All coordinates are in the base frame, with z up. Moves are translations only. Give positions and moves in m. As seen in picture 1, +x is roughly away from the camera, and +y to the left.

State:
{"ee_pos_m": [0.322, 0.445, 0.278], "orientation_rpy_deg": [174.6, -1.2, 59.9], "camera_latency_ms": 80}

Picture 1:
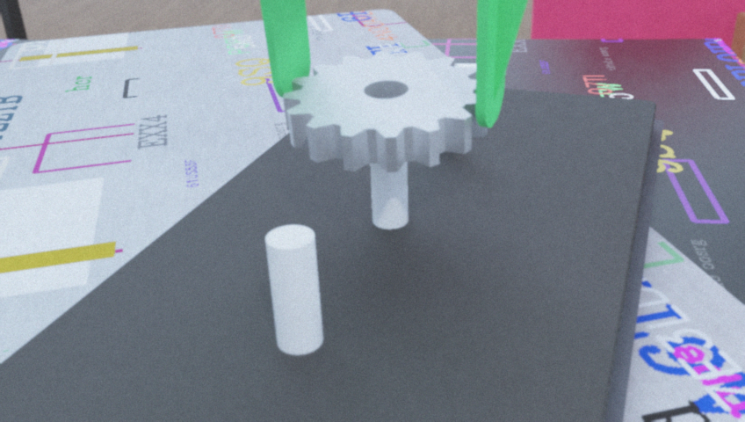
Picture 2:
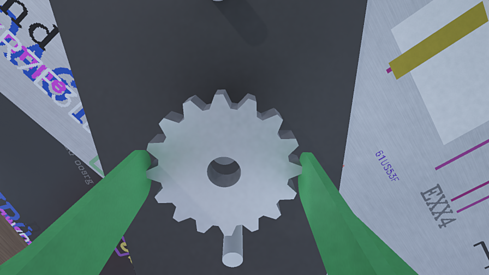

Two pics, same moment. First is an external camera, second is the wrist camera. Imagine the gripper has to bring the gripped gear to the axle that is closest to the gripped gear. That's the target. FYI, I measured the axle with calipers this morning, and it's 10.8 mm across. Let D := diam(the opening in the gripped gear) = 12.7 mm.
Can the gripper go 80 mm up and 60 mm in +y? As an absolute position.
[0.322, 0.505, 0.358]
